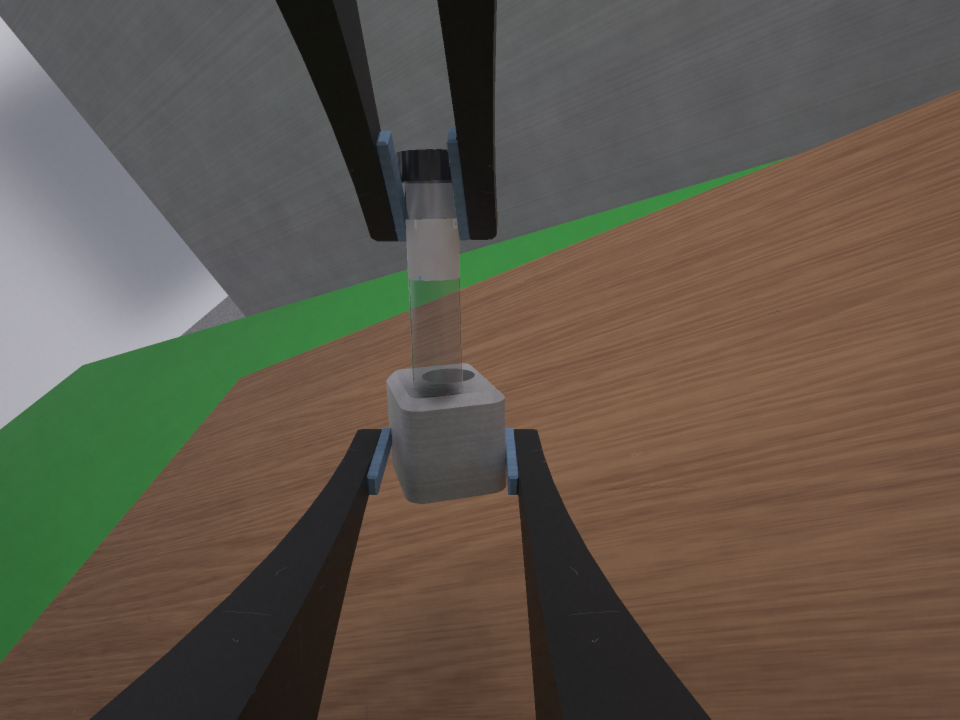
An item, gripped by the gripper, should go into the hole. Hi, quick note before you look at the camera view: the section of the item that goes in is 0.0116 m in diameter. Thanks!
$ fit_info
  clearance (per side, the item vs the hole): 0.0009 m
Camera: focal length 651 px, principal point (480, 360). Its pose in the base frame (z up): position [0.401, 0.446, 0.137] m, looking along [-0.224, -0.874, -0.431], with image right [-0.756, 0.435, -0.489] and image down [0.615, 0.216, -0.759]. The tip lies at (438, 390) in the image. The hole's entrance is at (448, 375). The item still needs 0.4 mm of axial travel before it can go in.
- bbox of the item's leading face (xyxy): [415, 384, 460, 396]
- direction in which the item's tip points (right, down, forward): [0.02, 0.98, 0.21]
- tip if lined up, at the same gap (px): (448, 374)
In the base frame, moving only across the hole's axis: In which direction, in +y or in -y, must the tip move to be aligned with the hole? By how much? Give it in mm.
11.4 mm -y
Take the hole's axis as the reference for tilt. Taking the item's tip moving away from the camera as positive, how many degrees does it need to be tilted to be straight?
2.2°
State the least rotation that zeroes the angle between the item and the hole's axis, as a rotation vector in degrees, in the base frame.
[-2, 1, -1]
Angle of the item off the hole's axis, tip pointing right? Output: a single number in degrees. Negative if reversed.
-0.4
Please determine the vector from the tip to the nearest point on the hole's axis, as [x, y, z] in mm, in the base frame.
[-6.4, -11.4, -3.9]
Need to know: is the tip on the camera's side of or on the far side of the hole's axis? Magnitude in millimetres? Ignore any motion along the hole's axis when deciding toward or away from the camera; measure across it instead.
13.3 mm to the camera's side
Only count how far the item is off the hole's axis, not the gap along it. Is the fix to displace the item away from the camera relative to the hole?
Yes
